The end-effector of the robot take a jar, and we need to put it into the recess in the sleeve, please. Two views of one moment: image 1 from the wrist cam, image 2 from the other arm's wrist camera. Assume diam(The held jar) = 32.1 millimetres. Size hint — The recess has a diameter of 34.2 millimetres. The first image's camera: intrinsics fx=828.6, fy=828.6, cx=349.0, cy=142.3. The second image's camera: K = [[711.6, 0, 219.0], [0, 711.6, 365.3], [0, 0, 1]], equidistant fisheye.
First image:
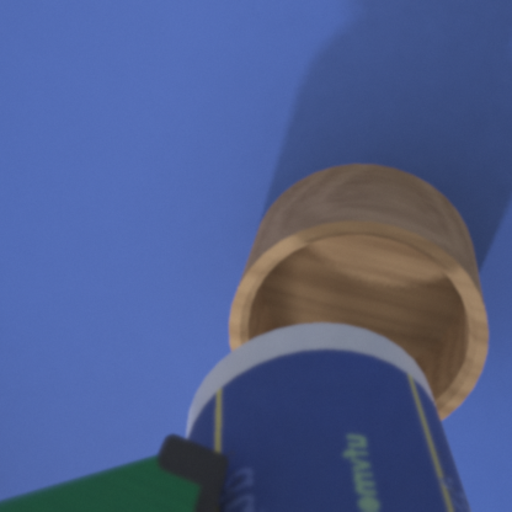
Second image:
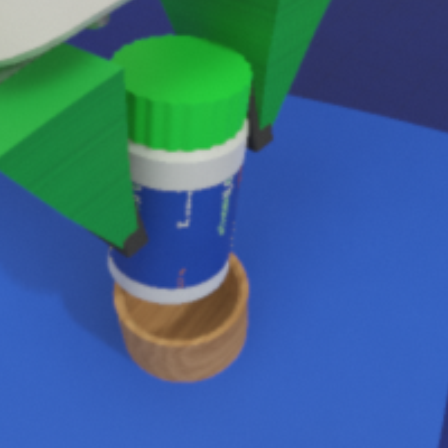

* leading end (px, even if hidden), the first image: [311, 415]

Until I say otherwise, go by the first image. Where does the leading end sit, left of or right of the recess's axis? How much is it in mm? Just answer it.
5.4 mm left
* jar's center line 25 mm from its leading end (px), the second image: [172, 192]
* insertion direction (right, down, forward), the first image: [0.05, -0.34, 0.94]
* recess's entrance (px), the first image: [357, 338]
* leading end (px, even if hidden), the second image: [168, 264]
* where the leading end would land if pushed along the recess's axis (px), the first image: [322, 336]
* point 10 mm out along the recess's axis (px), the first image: [354, 378]
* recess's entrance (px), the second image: [180, 287]
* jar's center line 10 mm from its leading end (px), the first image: [318, 472]

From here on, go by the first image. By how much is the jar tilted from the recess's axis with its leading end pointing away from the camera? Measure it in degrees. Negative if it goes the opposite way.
-2

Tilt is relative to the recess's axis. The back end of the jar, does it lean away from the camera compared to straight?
Yes
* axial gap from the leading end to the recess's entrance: 18.8 mm
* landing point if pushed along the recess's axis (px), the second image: [172, 302]
